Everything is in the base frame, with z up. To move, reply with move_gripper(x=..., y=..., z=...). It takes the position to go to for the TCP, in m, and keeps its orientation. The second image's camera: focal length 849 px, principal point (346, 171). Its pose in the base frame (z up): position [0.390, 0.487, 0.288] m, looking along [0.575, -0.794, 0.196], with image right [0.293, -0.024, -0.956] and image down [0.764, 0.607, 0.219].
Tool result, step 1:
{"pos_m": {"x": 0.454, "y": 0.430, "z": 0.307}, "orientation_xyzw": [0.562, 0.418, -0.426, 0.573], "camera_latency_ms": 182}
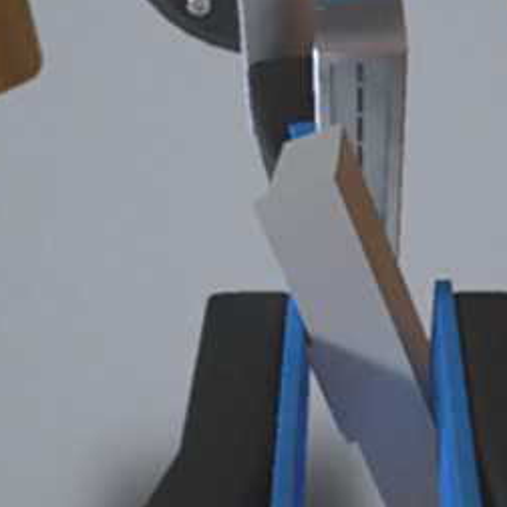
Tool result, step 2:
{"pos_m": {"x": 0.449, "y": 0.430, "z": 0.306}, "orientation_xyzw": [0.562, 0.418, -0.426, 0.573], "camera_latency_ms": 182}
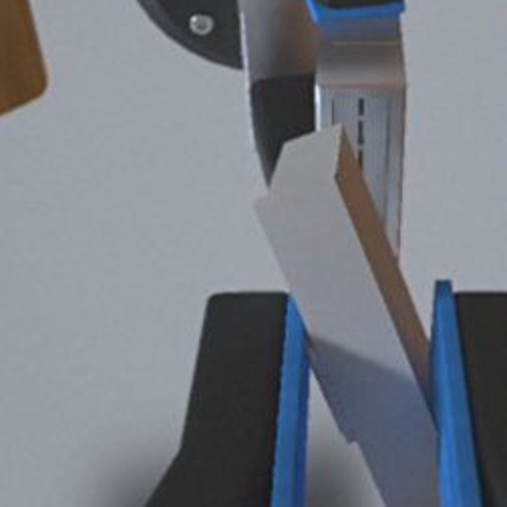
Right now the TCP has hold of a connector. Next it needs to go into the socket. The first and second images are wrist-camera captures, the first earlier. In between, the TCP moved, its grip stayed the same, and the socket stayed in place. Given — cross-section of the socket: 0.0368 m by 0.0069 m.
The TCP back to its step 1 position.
move_gripper(x=0.454, y=0.430, z=0.307)
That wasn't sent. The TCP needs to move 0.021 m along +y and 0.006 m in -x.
move_gripper(x=0.443, y=0.451, z=0.306)
